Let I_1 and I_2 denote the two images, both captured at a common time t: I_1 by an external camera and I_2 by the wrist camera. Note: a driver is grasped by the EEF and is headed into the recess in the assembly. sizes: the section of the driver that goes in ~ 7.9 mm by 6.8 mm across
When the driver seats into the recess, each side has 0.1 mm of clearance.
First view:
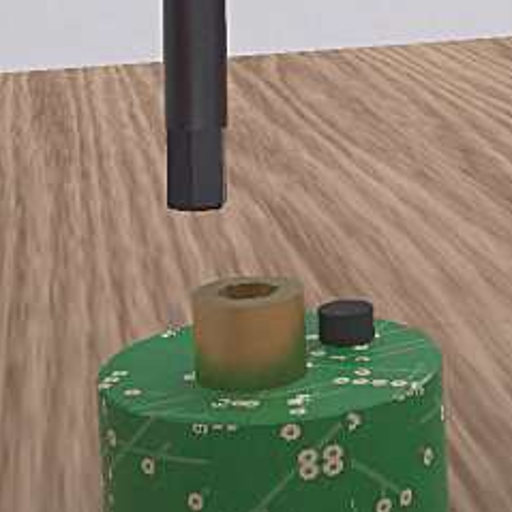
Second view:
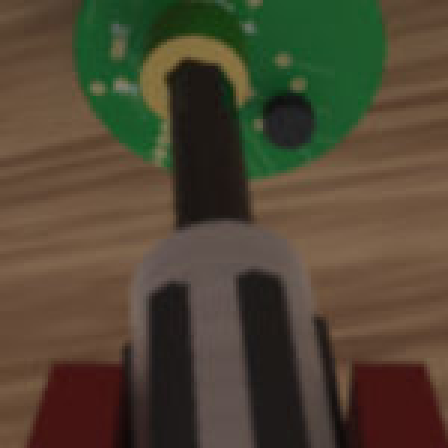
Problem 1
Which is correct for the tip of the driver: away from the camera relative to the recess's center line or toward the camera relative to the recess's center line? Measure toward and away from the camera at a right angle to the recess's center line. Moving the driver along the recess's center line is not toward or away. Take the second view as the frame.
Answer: Toward
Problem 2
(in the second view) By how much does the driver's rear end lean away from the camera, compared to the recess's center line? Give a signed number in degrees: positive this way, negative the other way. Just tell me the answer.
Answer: 1
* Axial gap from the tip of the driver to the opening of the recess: 10.4 mm
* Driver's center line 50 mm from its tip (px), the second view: [231, 412]
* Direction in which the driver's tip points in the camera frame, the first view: [0.02, 1.00, -0.02]
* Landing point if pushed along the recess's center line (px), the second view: [203, 43]
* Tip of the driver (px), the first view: [197, 207]
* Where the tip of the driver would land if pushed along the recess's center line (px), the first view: [201, 289]
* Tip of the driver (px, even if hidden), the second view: [201, 85]
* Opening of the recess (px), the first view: [247, 290]
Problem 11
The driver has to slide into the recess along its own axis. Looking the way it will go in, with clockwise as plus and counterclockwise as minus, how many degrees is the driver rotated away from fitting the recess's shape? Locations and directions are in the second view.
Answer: -16°
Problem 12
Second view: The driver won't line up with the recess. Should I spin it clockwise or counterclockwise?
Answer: Spin it 16° clockwise.
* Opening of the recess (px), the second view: [194, 83]
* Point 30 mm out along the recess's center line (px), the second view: [184, 227]
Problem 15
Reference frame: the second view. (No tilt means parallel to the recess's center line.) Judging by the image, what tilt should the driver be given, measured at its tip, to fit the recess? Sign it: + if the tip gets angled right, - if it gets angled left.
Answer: 4°
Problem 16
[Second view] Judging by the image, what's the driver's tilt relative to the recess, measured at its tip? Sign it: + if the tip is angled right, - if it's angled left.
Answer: -4°
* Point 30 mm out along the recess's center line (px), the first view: [235, 50]
